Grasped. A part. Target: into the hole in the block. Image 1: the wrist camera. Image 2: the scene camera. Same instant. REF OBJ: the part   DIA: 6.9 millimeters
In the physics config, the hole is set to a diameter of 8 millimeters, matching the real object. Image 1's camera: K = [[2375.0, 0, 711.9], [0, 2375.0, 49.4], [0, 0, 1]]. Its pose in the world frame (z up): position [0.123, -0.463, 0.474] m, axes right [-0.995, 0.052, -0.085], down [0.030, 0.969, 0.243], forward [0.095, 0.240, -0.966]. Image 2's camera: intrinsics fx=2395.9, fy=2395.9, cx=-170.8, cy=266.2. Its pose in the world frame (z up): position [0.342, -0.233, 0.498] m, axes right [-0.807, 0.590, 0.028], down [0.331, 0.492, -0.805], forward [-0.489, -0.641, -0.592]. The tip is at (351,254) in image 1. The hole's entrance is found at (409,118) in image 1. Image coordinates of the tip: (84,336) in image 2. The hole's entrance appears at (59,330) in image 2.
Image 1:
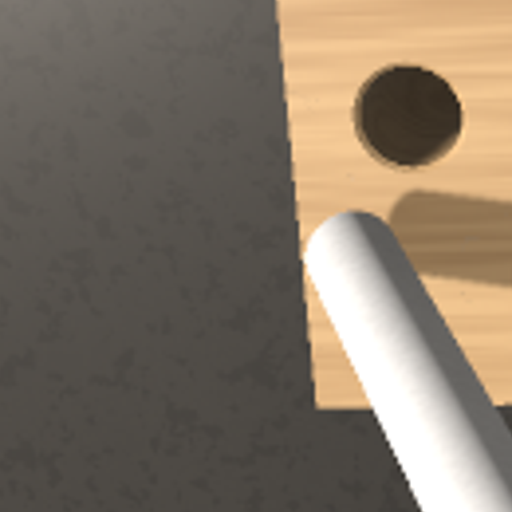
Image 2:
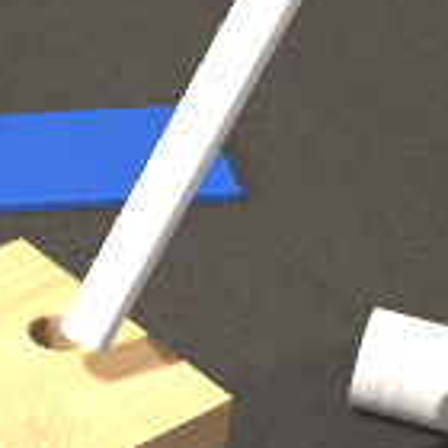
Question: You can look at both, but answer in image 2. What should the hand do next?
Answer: Tilt the part's back end 20 degrees left and 14 degrees toward the camera, pivoting on its tip. Shift the part 3.4 mm left and 8.8 mm away from the camera. Then push it straight in.
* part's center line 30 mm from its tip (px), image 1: (444,428)
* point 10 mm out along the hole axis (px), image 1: (381,155)
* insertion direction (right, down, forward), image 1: [0.08, -0.24, 0.97]
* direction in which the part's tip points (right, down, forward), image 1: [-0.33, -0.29, 0.90]
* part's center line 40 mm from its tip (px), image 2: (230,70)
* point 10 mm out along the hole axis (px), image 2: (65,270)
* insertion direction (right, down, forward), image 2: [-0.03, 0.81, 0.59]
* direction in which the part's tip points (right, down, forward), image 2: [-0.40, 0.83, 0.39]
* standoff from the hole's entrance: 6.3 mm
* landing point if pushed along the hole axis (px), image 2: (80,374)
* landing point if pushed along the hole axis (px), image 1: (370,227)
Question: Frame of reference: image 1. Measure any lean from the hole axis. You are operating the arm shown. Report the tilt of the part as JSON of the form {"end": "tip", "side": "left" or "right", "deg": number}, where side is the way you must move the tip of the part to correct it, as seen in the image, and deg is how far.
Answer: {"end": "tip", "side": "right", "deg": 24}
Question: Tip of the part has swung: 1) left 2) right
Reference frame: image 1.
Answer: 1
